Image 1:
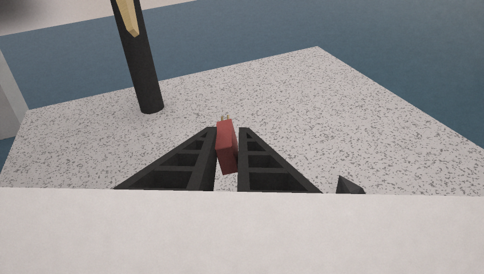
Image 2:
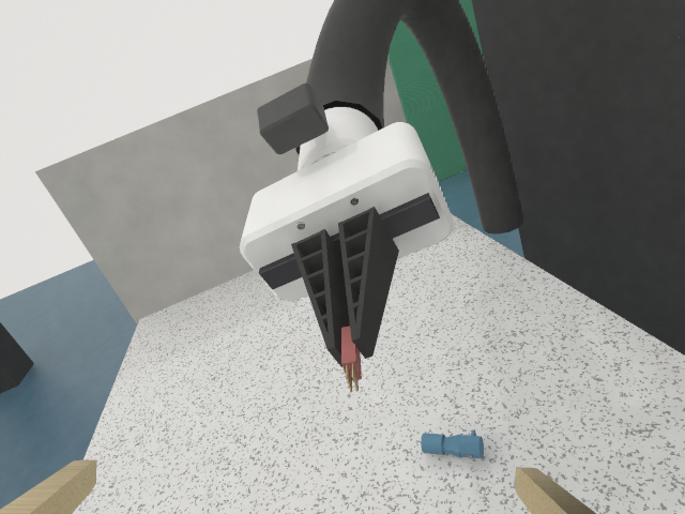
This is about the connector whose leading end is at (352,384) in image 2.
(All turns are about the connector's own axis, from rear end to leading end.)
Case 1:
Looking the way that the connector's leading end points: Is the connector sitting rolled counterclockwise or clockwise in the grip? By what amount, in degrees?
counterclockwise, 14°
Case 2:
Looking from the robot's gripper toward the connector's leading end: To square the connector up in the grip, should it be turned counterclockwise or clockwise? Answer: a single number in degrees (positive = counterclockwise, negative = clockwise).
-14
